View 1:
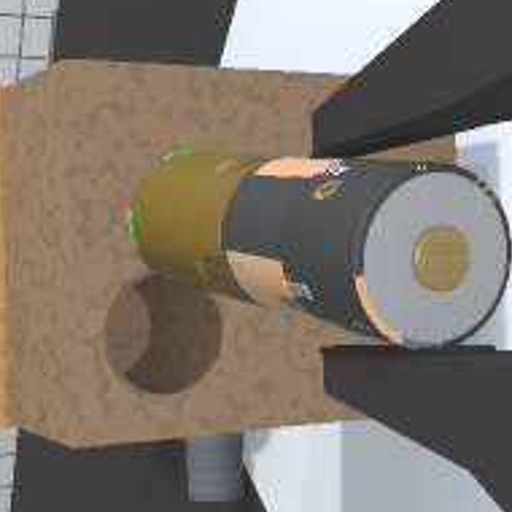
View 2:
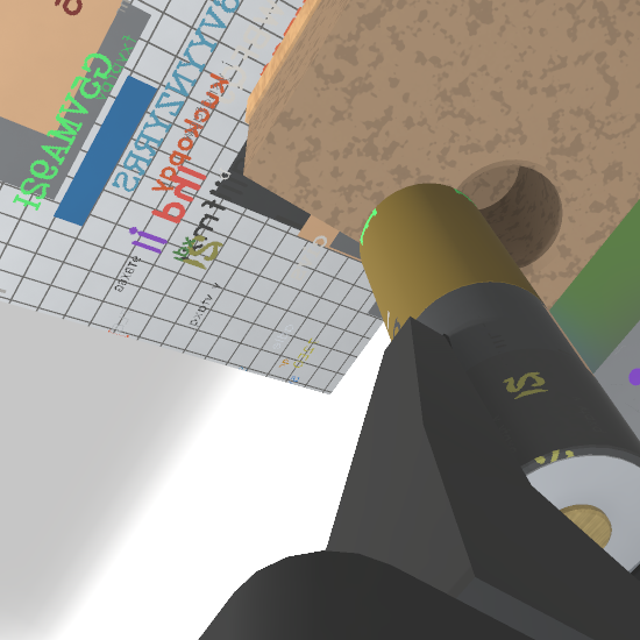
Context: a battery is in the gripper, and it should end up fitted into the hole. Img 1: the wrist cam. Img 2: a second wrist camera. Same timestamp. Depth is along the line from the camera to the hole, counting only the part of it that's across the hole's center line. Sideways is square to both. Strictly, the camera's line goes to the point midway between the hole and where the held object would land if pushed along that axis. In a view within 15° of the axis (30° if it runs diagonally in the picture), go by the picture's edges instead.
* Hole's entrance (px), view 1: (170, 334)
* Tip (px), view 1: (189, 217)
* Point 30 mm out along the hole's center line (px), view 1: (244, 341)
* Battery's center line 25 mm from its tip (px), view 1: (258, 228)
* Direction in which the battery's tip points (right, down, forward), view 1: [-0.48, -0.08, 0.87]
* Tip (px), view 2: (421, 241)
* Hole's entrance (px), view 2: (507, 222)
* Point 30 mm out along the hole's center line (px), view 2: (548, 286)
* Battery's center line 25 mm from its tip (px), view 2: (460, 315)
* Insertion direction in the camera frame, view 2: [-0.01, -0.45, 0.90]
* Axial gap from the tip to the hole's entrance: 23.4 mm
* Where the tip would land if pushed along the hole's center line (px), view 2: (404, 196)
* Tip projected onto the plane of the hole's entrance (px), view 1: (136, 222)

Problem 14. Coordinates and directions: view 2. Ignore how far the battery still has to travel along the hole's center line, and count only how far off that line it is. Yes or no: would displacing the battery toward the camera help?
No

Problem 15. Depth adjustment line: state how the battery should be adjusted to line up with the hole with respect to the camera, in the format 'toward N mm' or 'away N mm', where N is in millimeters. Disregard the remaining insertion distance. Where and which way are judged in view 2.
away 14.4 mm

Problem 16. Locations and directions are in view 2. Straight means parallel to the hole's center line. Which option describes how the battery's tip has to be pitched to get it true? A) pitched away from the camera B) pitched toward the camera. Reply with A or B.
A

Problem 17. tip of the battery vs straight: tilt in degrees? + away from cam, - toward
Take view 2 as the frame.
-5°

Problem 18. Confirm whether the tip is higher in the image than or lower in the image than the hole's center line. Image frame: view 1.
Higher

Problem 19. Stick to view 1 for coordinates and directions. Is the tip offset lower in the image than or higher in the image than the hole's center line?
Higher
